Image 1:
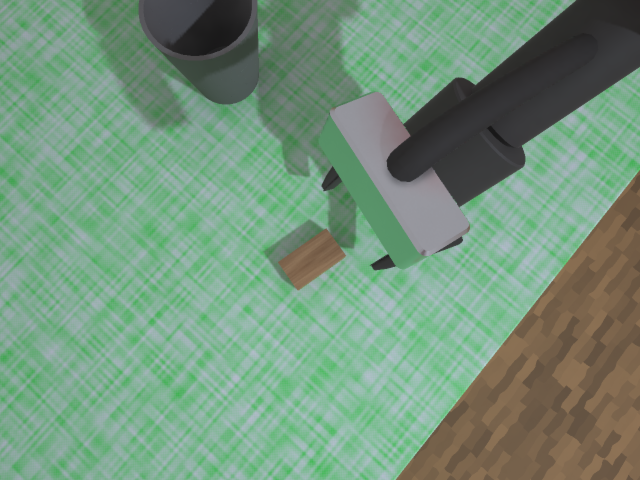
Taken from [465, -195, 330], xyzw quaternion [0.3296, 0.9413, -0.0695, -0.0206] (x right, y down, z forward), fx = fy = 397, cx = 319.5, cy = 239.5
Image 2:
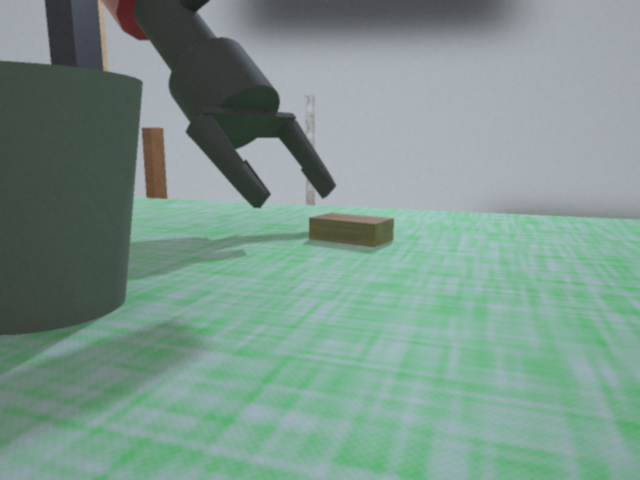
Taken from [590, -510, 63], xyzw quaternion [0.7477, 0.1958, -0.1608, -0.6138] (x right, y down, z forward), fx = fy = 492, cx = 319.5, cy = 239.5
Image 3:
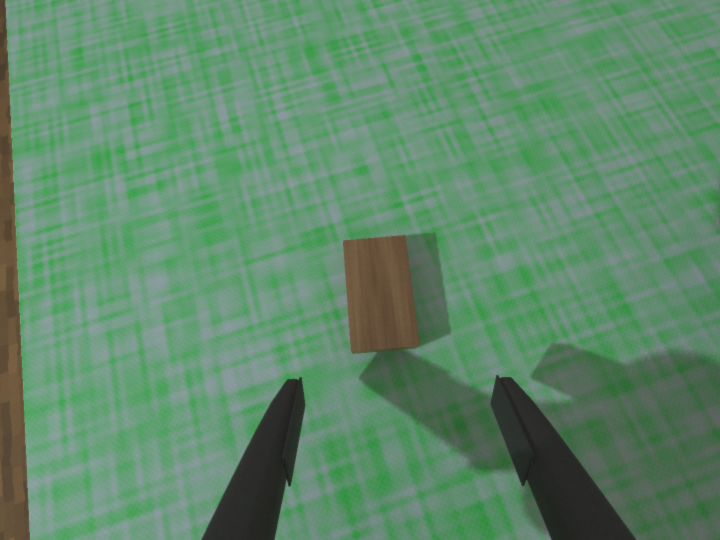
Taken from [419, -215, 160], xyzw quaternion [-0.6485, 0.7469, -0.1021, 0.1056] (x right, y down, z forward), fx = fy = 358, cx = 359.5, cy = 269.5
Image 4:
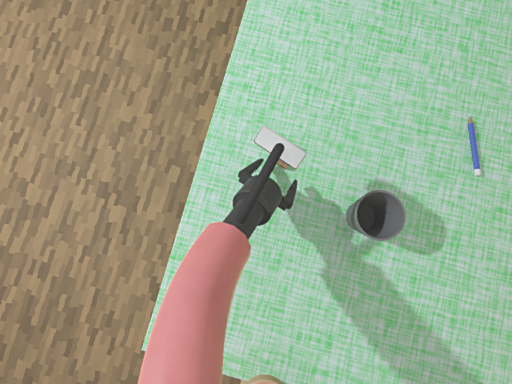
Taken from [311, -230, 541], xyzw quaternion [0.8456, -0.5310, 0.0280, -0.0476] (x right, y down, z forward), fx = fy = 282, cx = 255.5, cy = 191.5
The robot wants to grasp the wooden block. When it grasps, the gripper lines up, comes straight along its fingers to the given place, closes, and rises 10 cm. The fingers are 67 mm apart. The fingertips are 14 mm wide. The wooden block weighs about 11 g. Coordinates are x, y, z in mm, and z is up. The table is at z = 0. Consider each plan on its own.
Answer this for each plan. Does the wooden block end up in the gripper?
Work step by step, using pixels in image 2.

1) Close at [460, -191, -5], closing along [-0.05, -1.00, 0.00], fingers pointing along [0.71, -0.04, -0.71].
Open fingertips: [357, 247] and [399, 232]
Their height above the table: -5 mm
Way in: a finger hits the wooden block at [320, 215].
Answer: No

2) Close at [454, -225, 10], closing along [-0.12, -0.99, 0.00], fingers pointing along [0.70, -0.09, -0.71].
Open fingertips: [322, 231] and [378, 217]
Their height above the table: 10 mm
Way in: clear.
The fingers overlap it by 13 mm from their tips.
Width at the pads: 28 mm
Once gripped, the pads press on it head-on.
Weight: about 11 g
Center of mass: [351, 228]
The pads can hold that.
Answer: Yes

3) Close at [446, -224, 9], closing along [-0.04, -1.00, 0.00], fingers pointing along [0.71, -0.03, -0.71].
Open fingertips: [314, 232] and [364, 218]
Their height above the table: 9 mm
Way in: clear.
The fingers overlap it by 15 mm from their tips.
Width at the pads: 27 mm
Once gripped, the pads press on it head-on.
Weight: about 11 g
Center of mass: [351, 228]
The pads can hold that.
Answer: Yes
